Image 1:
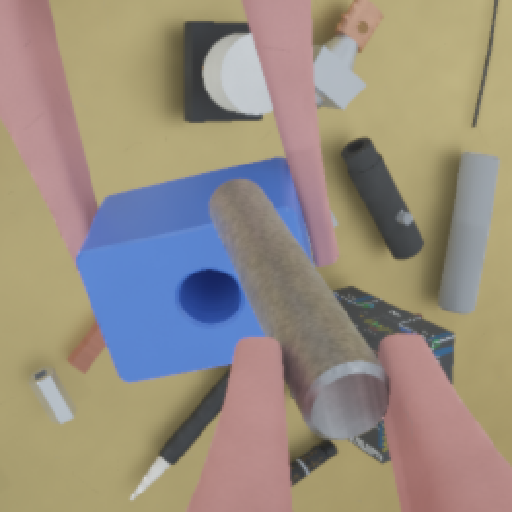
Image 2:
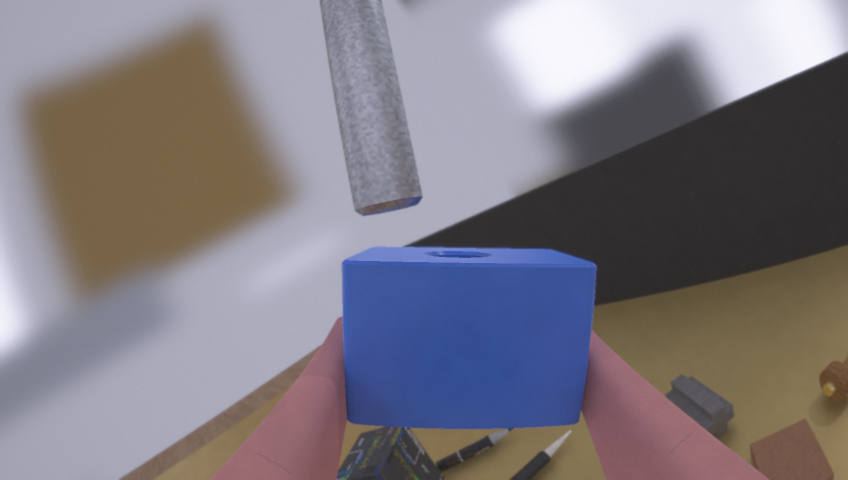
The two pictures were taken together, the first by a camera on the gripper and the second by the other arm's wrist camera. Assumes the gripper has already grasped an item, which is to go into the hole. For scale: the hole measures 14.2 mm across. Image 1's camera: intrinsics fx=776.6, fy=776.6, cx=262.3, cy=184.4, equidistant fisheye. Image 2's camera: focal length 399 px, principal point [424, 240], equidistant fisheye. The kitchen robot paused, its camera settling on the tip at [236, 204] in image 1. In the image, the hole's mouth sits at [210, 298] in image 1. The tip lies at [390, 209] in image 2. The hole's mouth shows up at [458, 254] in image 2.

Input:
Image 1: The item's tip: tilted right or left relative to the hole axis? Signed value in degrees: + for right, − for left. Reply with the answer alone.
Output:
-12
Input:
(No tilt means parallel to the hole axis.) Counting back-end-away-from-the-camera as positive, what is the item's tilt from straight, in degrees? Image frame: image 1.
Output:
-3 degrees
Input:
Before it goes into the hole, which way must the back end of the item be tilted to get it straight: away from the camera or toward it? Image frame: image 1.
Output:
The back end must be tilted 3° away from the camera.
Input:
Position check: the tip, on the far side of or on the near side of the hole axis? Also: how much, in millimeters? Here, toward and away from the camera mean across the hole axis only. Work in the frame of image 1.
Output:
near side, 27.3 mm
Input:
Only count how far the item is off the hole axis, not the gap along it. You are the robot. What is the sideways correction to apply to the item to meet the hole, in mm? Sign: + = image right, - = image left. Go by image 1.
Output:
-4.0 mm
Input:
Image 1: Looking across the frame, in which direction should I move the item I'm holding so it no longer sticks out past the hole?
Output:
To the left.
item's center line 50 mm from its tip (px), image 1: [305, 327]
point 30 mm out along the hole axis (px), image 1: [202, 374]
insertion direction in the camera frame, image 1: [-0.01, -0.35, 0.93]
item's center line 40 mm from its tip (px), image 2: [351, 6]
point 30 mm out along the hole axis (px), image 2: [459, 124]
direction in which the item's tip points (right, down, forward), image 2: [0.20, 0.98, 0.02]
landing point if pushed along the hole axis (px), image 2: [389, 266]
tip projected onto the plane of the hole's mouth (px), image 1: [237, 187]
